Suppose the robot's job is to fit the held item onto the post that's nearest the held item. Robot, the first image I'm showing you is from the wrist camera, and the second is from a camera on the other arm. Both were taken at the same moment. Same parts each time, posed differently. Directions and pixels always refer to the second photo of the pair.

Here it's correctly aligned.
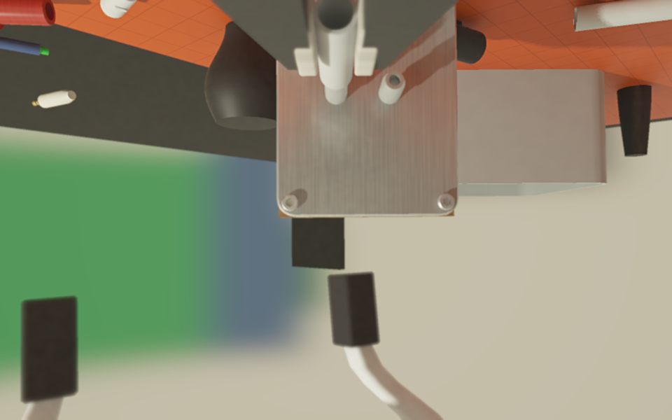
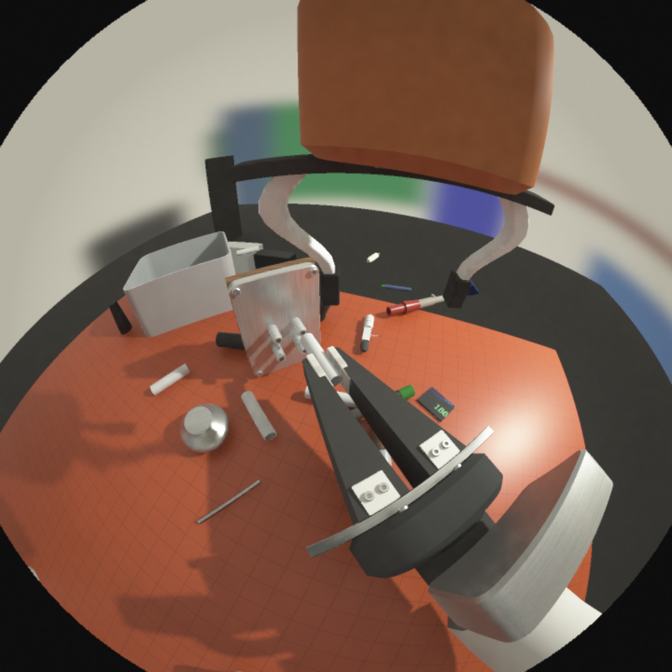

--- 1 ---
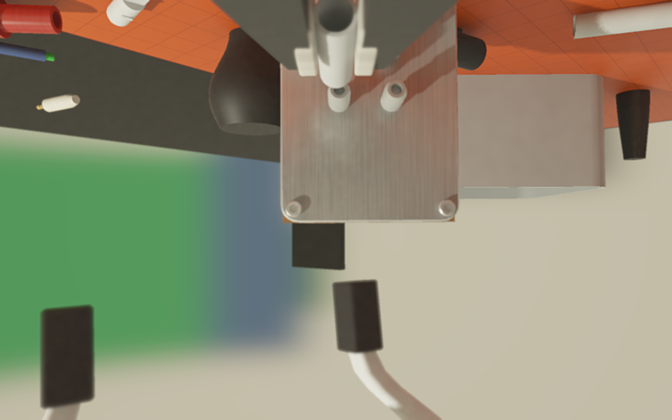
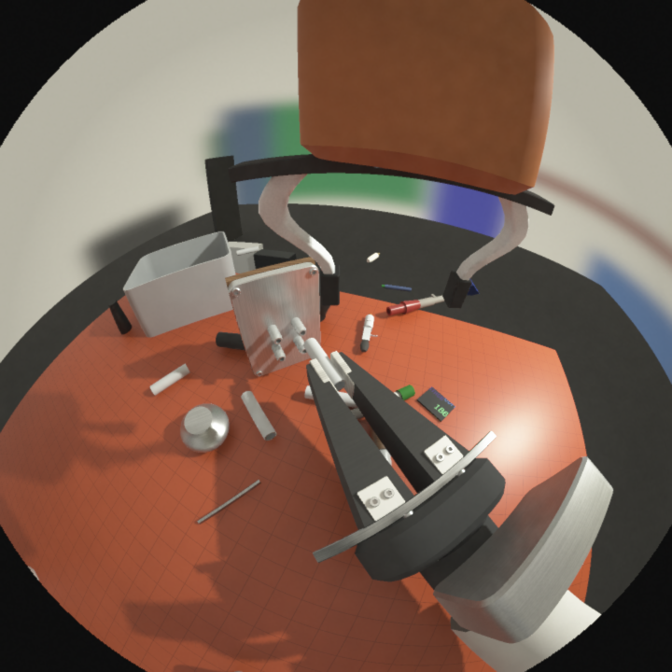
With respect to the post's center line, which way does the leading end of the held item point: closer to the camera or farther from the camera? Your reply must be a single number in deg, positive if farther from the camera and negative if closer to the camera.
+1
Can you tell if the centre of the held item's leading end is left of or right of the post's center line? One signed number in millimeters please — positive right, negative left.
0.0
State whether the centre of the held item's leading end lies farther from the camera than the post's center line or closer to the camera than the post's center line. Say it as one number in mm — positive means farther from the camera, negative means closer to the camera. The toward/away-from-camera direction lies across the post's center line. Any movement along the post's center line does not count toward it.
+3.1
